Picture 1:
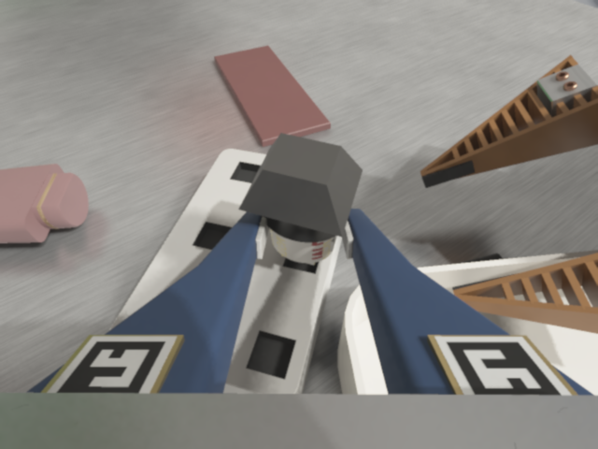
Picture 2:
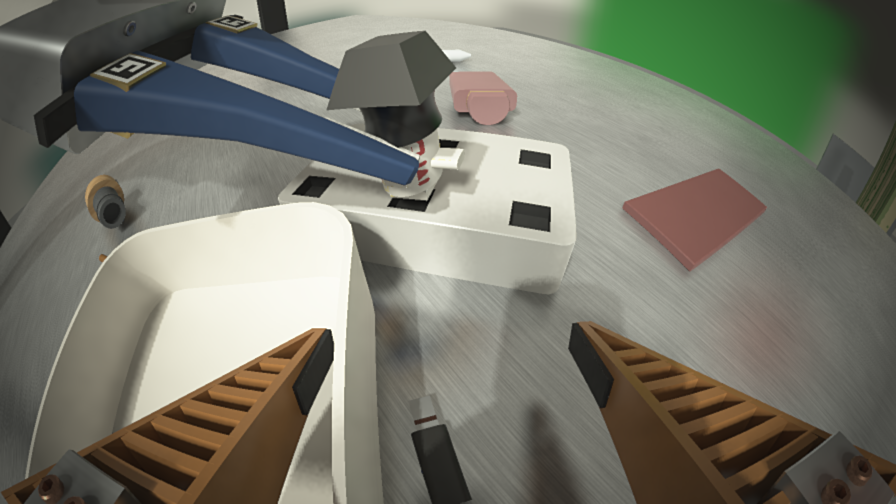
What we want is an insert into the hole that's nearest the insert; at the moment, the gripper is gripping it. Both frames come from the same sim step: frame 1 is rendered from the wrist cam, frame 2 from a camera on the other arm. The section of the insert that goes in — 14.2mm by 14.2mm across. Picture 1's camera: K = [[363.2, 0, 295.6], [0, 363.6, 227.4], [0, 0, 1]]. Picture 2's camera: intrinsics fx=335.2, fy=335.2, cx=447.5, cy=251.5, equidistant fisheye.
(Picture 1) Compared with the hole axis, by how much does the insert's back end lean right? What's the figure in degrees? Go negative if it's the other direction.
0
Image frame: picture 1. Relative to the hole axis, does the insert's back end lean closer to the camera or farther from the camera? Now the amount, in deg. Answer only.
6° closer
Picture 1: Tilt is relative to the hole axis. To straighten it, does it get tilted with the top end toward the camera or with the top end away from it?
Top away
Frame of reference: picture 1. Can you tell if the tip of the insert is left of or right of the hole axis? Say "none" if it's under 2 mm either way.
none
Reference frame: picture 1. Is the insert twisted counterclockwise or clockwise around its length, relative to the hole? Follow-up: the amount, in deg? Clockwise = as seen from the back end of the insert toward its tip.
3° clockwise
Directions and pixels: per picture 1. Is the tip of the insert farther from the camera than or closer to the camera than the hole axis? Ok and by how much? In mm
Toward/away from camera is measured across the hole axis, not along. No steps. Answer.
1.7 mm farther
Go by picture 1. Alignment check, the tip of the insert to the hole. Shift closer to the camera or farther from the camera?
closer
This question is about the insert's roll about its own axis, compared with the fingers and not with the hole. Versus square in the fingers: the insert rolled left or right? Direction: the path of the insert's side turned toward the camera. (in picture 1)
left
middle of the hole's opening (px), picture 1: (303, 256)
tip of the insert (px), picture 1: (302, 247)
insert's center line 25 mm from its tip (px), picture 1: (302, 213)
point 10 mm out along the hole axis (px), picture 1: (303, 242)
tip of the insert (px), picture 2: (415, 187)
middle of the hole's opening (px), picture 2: (411, 197)
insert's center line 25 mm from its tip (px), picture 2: (403, 126)
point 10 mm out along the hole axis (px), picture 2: (409, 175)
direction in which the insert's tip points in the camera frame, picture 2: [0.10, 0.69, 0.71]
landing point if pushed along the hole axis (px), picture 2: (416, 197)
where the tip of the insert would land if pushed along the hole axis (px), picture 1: (302, 253)
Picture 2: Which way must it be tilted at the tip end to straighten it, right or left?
left
